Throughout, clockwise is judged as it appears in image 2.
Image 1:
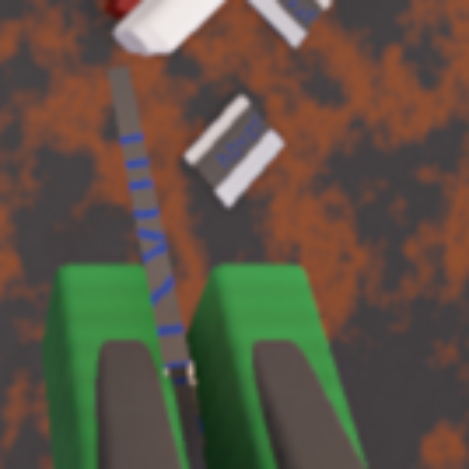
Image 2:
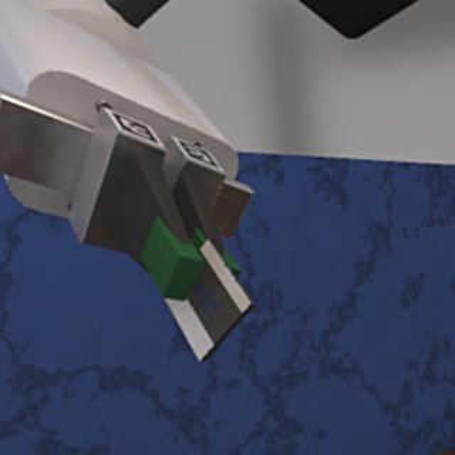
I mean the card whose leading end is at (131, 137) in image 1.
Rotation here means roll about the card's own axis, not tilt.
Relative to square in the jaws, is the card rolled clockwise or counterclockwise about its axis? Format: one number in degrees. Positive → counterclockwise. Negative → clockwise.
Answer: -16

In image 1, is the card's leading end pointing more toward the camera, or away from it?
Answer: away
